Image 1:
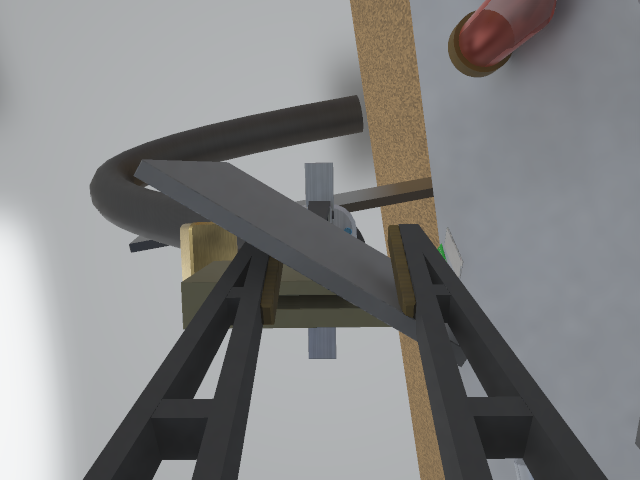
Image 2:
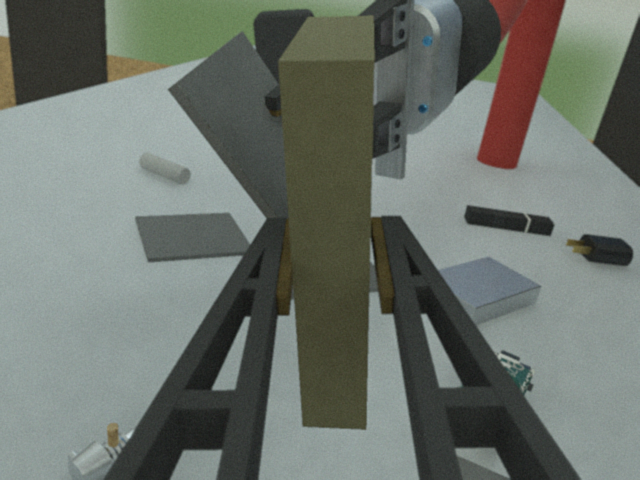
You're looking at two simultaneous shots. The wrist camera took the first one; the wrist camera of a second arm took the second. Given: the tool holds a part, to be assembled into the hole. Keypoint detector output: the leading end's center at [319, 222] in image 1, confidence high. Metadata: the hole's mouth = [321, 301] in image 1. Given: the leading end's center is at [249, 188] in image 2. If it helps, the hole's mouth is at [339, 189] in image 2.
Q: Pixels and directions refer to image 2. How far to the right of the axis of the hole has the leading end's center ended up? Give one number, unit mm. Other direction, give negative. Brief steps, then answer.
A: Leading end at [249, 188], hole at [339, 189]
Gap along the axis ≈ 0.4 mm
Pushed straight in, it lands at [249, 189]
Its miss has a component of 86.4 px to the left
Scale that way ≈ 3.6 px/mm
Offset = 86.4 / 3.6 = 24.0 mm
Answer: -24.0
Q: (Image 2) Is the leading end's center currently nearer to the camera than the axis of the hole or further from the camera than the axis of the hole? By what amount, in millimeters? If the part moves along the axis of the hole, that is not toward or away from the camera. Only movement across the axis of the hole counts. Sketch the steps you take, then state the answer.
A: Image 2: leading end at [249, 188], hole at [339, 189]
Image 1: leading end at [319, 222], hole at [321, 301]
Let g be the gap along the axis, d the offset away from image 2's camera, and s the offset to the right in image 2
s ≈ -24.0 mm
In image 2 it looks -2.7 mm out along the axis: 0.42 g - 0.89 d - 0.17 s = -2.7
In image 1 it looks -3.4 mm across the axis (right is positive): 0.9 d + 0.43 s = -3.4
Solving: g = 0.2 mm, d = 7.7 mm
Answer: 7.7 mm further
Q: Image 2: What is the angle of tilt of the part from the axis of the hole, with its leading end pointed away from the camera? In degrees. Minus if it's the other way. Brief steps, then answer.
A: Leading end at [249, 188]
50 mm back along its center line: [280, 129]
If it were straight, that would be at [276, 130]
The difference has a component of 2.4 px nearer to the camera
At about 2.64 px/mm, that's 2.4 / 2.64 = 0.9 mm
Its tail end leans asin(0.9 / 50) = 1° that way, so its leading end points further from the camera
Answer: 1
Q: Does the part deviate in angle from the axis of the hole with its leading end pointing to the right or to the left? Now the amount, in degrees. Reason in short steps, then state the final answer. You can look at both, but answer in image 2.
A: Leading end at [249, 188]
50 mm back along its center line: [280, 129]
If it were straight, that would be at [276, 130]
The difference has a component of 3.4 px to the right
At about 2.8 px/mm, that's 3.4 / 2.8 = 1.2 mm
Its tail end leans asin(1.2 / 50) = 1° that way, so its leading end points to the left
Answer: 1 degree left
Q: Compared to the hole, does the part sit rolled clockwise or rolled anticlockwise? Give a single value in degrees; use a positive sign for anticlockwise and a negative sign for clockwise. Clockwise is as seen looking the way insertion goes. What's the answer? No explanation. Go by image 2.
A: -32
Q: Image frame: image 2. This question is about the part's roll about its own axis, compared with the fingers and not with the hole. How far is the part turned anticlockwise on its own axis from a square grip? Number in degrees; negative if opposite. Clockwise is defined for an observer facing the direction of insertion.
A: -32
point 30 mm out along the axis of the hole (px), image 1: [318, 327]
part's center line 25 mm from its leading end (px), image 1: [316, 232]
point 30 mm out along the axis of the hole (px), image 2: [344, 150]
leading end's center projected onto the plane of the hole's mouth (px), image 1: [320, 222]
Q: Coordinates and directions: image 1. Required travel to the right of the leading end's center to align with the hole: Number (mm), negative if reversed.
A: 0.4
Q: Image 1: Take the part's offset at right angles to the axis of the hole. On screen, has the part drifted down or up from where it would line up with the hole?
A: Up
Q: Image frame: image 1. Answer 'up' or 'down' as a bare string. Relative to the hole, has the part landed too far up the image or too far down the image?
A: up
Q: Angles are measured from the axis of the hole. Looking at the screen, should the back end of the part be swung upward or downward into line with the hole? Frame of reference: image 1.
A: upward
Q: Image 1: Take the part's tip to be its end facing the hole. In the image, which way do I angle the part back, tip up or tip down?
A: Tip down
